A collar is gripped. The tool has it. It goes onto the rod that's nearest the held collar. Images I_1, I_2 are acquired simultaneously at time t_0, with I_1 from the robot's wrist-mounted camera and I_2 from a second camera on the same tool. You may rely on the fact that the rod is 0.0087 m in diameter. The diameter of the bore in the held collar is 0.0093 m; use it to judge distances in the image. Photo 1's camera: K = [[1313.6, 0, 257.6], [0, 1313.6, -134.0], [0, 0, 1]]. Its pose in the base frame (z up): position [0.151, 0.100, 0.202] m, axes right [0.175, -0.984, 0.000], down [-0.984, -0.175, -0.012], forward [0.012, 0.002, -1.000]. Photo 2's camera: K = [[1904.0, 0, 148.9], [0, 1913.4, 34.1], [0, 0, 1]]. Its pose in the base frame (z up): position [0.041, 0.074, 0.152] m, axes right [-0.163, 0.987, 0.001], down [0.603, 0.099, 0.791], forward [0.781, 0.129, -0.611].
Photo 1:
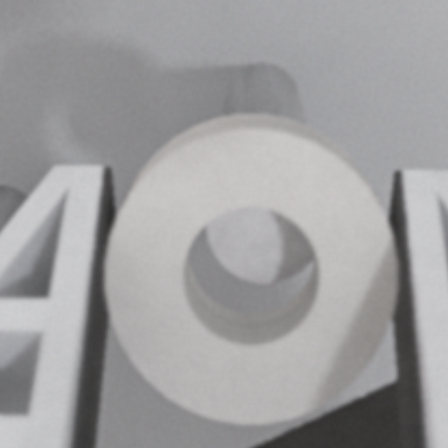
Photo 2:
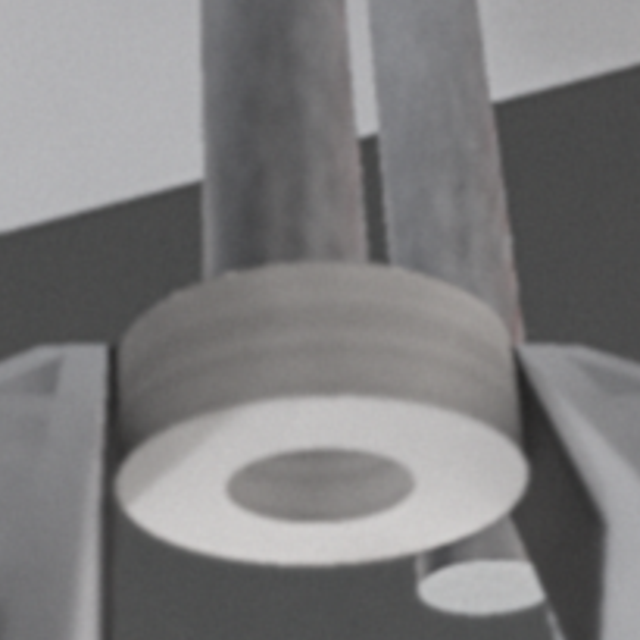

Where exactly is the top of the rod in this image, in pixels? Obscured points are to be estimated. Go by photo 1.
(265, 224)
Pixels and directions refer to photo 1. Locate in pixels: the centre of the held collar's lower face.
(251, 249)
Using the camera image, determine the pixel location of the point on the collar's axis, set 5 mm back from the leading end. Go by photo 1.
(251, 268)
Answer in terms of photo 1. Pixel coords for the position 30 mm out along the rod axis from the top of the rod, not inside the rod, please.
(269, 380)
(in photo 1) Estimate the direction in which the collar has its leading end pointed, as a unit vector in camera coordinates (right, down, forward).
[0.00, 0.03, 1.00]
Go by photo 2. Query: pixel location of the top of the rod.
(291, 365)
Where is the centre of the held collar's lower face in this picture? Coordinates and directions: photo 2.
(312, 355)
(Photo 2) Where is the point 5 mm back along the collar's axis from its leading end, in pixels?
(318, 448)
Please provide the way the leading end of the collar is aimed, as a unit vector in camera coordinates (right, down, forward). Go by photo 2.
[0.00, -0.80, 0.59]
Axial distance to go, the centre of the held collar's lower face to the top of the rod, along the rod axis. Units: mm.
0.4 mm
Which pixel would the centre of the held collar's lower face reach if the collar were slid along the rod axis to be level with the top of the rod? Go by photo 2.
(312, 349)
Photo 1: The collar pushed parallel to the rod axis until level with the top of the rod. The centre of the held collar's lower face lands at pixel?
(251, 247)
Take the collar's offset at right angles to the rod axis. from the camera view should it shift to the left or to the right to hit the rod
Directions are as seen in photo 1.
to the right
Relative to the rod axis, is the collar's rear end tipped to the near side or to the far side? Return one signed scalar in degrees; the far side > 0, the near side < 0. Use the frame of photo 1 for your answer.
-1
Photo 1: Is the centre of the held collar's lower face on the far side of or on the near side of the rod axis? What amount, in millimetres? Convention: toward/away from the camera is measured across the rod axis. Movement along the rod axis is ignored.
far side, 1.7 mm
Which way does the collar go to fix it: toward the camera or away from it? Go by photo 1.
Toward the camera, 1.7 mm.
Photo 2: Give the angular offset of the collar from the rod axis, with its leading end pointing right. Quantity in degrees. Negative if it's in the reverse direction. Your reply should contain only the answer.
0
